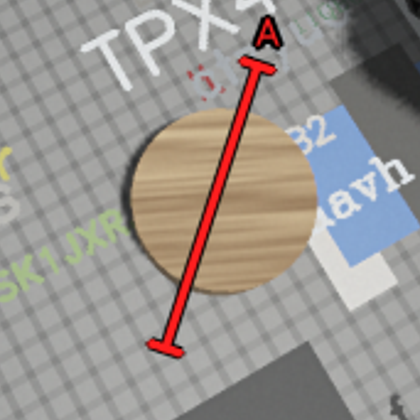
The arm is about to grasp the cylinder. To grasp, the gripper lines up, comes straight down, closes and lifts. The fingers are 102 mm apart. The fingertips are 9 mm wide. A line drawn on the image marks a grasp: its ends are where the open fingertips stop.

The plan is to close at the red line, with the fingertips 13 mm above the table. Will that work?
Yes.
